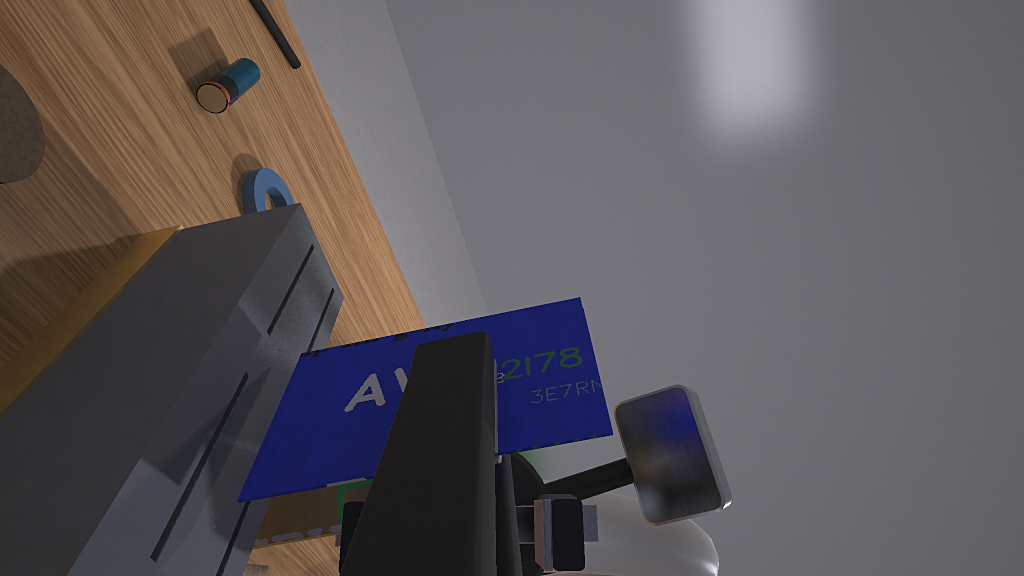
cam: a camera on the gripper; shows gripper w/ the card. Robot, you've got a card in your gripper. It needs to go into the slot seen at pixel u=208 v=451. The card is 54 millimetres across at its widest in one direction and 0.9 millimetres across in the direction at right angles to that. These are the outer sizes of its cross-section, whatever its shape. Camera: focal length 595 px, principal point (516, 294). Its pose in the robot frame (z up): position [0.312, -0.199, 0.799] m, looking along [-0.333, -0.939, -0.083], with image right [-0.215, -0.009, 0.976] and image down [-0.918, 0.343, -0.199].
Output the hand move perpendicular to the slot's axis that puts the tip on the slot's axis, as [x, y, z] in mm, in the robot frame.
[4.1, 18.9, 0.0]
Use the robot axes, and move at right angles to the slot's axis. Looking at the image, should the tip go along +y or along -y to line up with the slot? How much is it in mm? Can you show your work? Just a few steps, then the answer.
Move toward the bottom of the picture ≈ 5.2 mm, along [-0.89, 0.46, 0.00]
Move to the far side ≈ -18.6 mm, along [-0.46, -0.89, 0.00]
y: 5.2 × 0.46 + -18.6 × -0.89 = 18.9 mm
=> +y, 18.9 mm
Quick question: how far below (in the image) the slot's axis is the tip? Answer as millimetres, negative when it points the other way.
-5.2
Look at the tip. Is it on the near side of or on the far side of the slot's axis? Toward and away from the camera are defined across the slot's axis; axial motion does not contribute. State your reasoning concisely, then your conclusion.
Tip at (274, 417), slot at (208, 451)
Gap along the axis ≈ 6.8 mm
Pushed straight in, it lands at (249, 422)
Its miss has a component of 44.3 px to the far side
Scale that way ≈ 2.38 px/mm
Offset = 44.3 / 2.38 = 18.6 mm
=> far side
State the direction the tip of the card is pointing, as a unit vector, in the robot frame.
[0.00, 0.00, -1.00]
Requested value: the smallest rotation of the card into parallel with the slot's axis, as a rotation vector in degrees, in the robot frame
[0, 0, 0]
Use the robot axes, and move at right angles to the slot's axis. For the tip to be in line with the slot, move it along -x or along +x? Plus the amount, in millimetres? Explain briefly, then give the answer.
Move toward the bottom of the picture ≈ 5.2 mm, along [-0.89, 0.46, 0.00]
Move to the far side ≈ -18.6 mm, along [-0.46, -0.89, 0.00]
x: 5.2 × -0.89 + -18.6 × -0.46 = 3.9 mm
=> +x, 3.9 mm
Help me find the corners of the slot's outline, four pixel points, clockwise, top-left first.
(245, 373), (248, 378), (157, 558), (152, 553)
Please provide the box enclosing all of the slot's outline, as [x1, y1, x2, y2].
[152, 373, 248, 558]
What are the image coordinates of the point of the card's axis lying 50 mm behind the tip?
(456, 382)
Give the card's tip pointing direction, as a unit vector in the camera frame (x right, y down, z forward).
[-0.98, 0.20, 0.08]
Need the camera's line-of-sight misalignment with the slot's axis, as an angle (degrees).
56 degrees
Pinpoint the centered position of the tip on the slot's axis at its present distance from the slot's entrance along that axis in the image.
(235, 446)
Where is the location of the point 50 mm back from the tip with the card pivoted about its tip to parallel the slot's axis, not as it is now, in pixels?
(456, 382)
